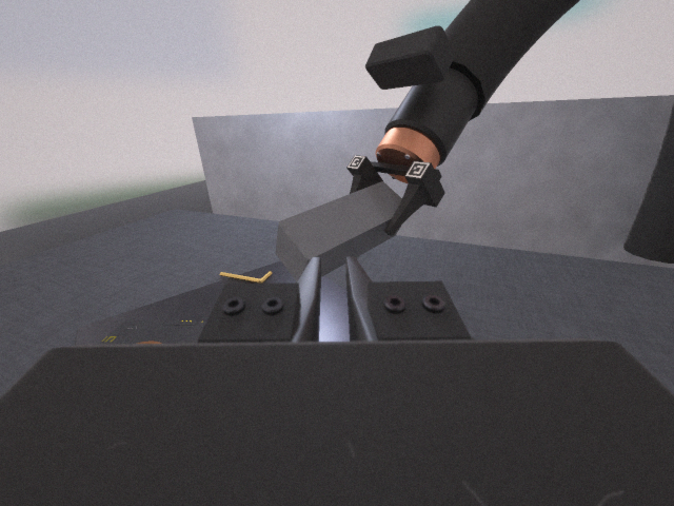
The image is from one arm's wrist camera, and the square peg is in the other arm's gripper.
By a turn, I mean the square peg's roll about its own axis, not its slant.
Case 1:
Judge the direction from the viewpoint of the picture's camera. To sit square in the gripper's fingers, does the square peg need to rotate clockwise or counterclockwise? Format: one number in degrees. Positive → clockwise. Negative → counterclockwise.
-30
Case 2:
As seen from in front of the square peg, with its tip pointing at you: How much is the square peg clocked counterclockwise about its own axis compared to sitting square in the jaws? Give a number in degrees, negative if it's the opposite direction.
-30
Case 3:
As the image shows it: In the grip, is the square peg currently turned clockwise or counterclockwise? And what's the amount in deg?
Clockwise, 30°
